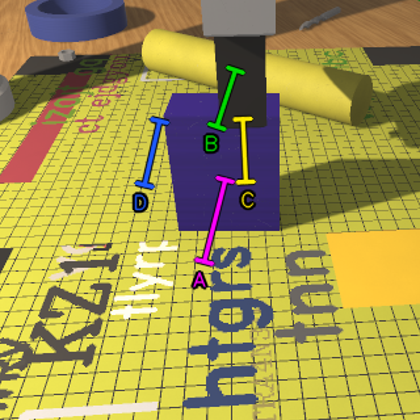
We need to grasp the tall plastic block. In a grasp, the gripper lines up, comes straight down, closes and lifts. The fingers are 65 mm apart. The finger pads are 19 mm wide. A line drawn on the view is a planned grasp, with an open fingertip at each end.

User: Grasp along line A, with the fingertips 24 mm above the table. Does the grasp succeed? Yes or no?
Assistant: No
